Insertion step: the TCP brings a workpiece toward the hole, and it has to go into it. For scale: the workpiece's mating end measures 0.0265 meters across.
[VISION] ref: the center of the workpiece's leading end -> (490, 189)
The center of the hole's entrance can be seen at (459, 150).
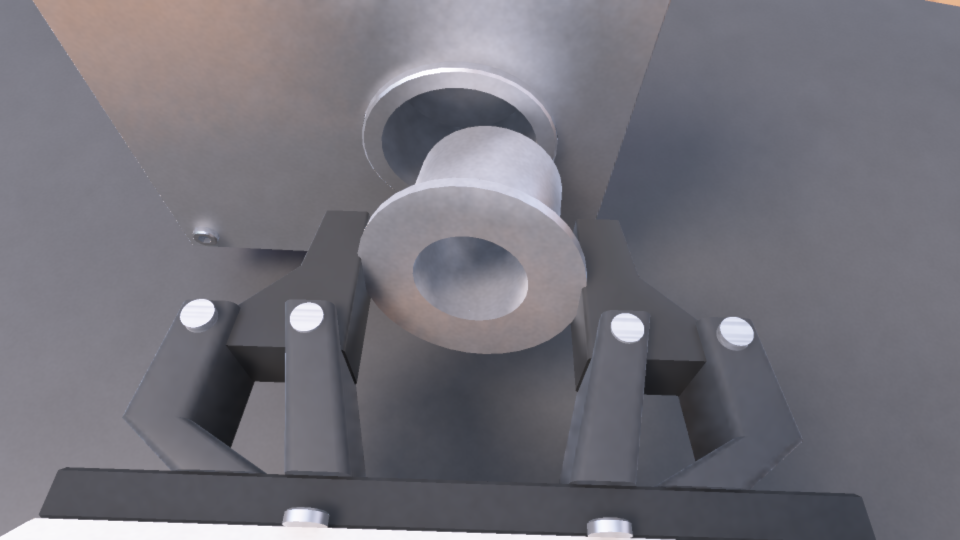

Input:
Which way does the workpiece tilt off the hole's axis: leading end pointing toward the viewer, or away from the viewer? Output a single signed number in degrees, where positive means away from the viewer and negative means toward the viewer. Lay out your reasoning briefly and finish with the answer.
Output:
Leading end at (490, 189)
20 mm back along its center line: (474, 262)
If it were straight, that would be at (488, 280)
The difference has a component of 14.8 px toward the viewer
At about 3.31 px/mm, that's 14.8 / 3.31 = 4.5 mm
Its rear end leans asin(4.5 / 20) = 13° that way, so its leading end points away from the viewer
Answer: +13
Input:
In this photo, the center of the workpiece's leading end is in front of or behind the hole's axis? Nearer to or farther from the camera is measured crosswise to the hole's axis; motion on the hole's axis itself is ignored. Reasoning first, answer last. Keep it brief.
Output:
Leading end at (490, 189), hole at (459, 150)
Gap along the axis ≈ 5.5 mm
Pushed straight in, it lands at (490, 168)
Its miss has a component of 15.8 px away from the viewer
Scale that way ≈ 3.75 px/mm
Offset = 15.8 / 3.75 = 4.2 mm
Answer: behind
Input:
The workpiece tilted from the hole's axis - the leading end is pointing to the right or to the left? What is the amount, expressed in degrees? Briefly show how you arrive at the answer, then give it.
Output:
Leading end at (490, 189)
20 mm back along its center line: (474, 262)
If it were straight, that would be at (488, 280)
The difference has a component of 15.0 px to the left
At about 6.08 px/mm, that's 15.0 / 6.08 = 2.5 mm
Its rear end leans asin(2.5 / 20) = 7° that way, so its leading end points to the right
Answer: right, 7 degrees
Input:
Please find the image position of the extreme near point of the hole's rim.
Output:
(460, 88)
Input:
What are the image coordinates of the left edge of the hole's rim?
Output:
(382, 147)
